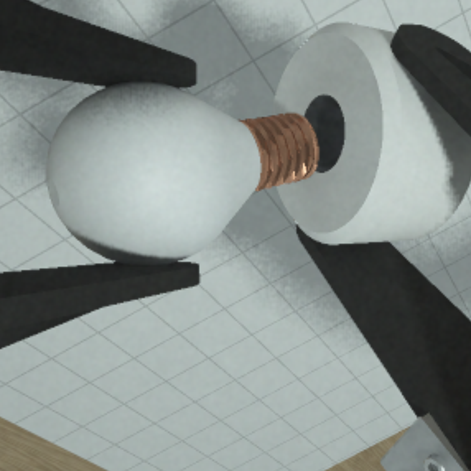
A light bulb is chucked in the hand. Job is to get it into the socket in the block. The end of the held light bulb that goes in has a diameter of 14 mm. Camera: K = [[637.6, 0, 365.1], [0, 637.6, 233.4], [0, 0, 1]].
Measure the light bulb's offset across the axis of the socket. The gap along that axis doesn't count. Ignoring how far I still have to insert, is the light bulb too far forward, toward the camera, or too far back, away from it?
It's too far back.
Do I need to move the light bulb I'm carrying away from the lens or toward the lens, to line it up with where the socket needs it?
I need to move it toward the lens.
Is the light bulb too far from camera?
Yes
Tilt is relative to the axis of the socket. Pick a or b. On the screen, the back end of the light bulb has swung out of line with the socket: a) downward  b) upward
a
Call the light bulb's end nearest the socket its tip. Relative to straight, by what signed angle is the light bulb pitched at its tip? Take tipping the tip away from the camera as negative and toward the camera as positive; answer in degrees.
-4°
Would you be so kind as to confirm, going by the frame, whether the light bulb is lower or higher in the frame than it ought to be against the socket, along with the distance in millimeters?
Lower, 2.8 mm
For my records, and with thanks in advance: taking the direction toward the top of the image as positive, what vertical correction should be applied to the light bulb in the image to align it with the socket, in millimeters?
+2.8 mm
